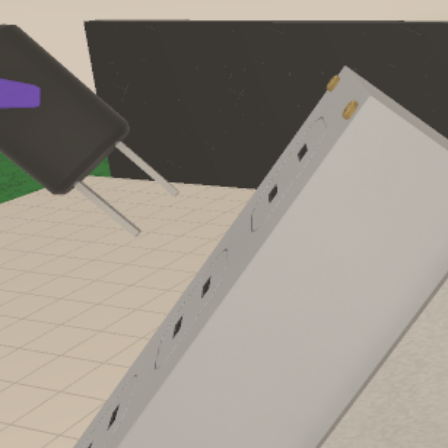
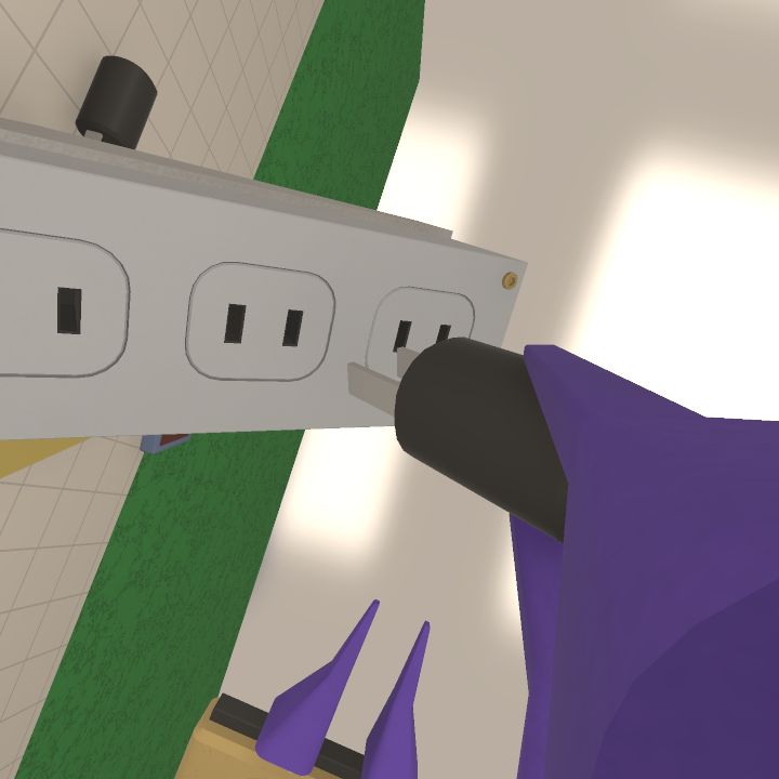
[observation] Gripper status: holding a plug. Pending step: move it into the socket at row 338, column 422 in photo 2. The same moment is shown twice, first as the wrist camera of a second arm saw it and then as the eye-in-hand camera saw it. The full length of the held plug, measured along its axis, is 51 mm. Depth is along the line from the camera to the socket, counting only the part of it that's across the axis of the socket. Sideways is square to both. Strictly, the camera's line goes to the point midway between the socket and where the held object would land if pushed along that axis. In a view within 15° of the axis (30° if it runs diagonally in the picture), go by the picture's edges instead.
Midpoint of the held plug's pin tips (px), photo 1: (158, 214)
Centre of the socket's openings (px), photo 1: (287, 173)
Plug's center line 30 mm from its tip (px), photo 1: (52, 125)
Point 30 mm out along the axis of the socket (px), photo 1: (176, 102)
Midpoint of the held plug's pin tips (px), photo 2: (375, 368)
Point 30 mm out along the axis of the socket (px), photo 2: (499, 385)
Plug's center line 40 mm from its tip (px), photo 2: (543, 442)
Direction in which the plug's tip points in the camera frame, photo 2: [-0.64, -0.30, 0.70]
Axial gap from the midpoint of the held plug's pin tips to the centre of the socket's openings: 19.4 mm
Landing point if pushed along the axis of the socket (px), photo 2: (335, 337)
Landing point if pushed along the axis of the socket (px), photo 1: (230, 255)

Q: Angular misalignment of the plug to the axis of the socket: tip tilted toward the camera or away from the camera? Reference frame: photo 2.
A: Toward

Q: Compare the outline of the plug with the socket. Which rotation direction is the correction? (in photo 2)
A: Clockwise

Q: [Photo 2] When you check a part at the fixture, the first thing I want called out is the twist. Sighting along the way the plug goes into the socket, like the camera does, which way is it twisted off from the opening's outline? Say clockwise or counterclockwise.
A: counterclockwise

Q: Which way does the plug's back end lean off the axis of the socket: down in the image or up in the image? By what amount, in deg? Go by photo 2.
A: Up, 10 degrees

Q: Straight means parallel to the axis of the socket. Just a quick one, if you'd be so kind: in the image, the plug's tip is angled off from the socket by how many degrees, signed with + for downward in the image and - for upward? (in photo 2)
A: +10°

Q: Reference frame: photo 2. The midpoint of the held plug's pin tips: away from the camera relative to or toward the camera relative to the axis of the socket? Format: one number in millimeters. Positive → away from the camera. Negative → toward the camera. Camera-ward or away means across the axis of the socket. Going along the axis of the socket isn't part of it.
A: -21.9

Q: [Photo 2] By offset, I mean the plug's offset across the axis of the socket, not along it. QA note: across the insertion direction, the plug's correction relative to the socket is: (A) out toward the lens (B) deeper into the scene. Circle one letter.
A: B
